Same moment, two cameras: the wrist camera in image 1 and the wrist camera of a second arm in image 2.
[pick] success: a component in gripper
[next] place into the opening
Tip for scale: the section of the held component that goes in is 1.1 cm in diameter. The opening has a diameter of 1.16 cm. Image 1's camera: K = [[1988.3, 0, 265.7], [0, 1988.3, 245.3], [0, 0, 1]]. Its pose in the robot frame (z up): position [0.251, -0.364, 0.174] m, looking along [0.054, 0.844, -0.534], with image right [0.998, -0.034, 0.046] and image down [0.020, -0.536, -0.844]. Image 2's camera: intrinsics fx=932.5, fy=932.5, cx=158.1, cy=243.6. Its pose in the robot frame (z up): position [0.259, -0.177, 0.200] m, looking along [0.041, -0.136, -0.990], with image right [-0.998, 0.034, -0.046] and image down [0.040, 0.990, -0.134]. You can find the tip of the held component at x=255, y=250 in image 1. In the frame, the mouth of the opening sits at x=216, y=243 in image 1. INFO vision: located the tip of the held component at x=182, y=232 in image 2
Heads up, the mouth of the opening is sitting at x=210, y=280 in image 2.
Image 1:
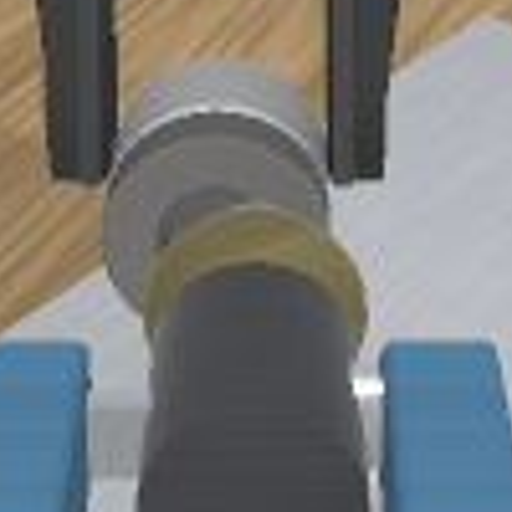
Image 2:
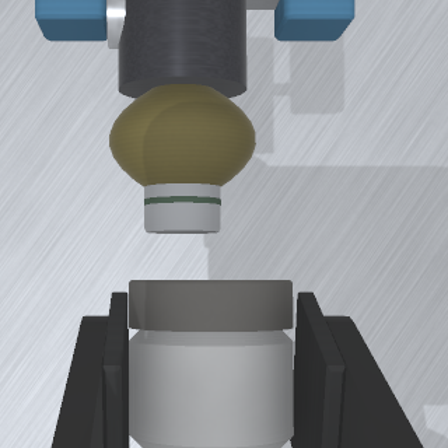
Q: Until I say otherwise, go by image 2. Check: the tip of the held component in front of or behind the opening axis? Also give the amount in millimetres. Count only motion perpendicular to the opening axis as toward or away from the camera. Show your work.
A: Image 2: tip at x=182, y=232, opening at x=210, y=280
Image 1: tip at x=255, y=250, opening at x=216, y=243
Let g be the gap along the axis, d the offset away from image 2's camera, and s the offset to the right in image 2
s ≈ -4.0 mm
In image 2 it looks 6.9 mm out along the axis: 1.0 g = 6.9
In image 1 it looks 0.5 mm out along the axis: 0.45 g + 0.89 d + 0.01 s = 0.5
Solving: g = 6.9 mm, d = -2.9 mm
=> in front, 2.9 mm

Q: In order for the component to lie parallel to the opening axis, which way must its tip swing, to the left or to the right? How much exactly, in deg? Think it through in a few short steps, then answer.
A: Tip at x=182, y=232
30 mm back along its center line: x=182, y=24
If it were straight, that would be at x=182, y=24
The difference has a component of 0.0 px to the left
At about 6.92 px/mm, that's 0.0 / 6.92 = 0.0 mm
Its rear end leans asin(0.0 / 30) = 0° that way
=> 0 degrees

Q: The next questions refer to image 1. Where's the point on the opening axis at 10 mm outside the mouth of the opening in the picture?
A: x=213, y=289

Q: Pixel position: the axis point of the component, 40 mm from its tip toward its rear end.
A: x=253, y=472

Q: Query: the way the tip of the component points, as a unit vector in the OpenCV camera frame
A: [0.00, -0.45, 0.89]

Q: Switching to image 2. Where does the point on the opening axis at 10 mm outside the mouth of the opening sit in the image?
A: x=210, y=211

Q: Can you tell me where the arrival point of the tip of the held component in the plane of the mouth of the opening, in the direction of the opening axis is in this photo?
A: x=182, y=280

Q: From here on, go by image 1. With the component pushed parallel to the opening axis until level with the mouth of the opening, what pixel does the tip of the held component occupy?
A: x=256, y=220

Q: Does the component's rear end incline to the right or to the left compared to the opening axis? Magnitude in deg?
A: 0 degrees

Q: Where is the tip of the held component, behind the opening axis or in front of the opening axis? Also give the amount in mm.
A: in front, 2.9 mm

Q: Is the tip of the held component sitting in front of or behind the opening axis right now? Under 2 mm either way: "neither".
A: in front
